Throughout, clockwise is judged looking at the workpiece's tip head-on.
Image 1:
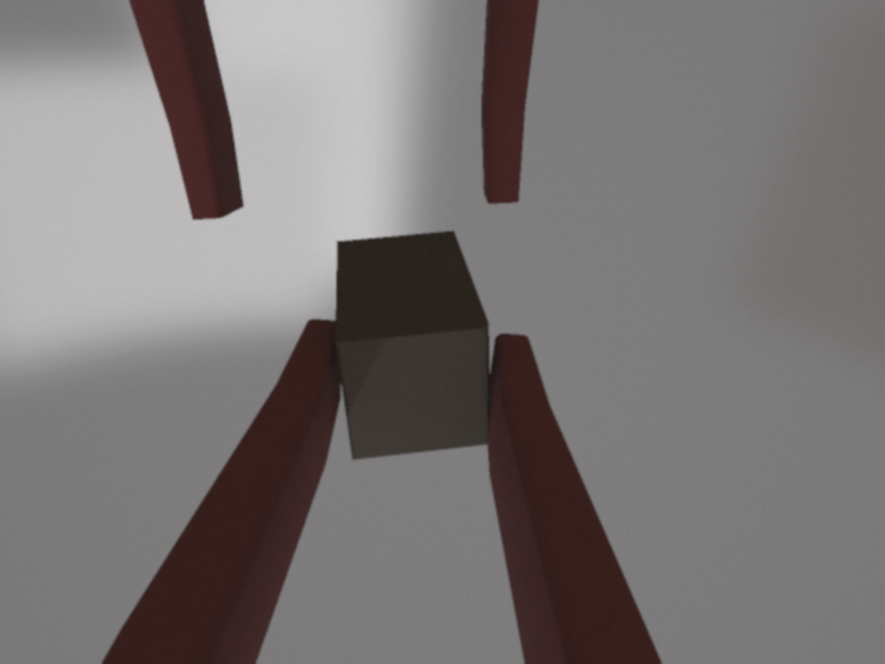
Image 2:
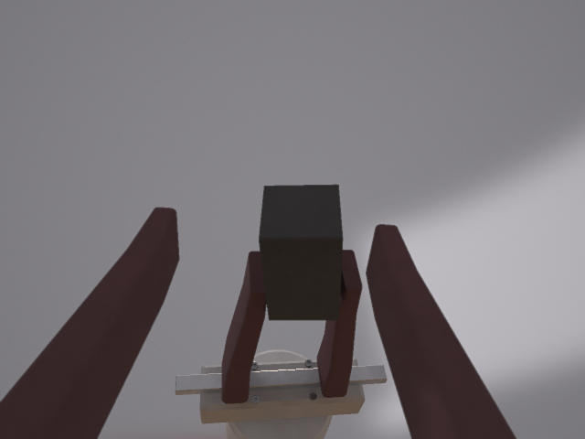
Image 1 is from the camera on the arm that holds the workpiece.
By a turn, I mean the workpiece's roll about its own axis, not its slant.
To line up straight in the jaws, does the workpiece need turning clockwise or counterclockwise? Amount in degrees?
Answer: counterclockwise, 7°
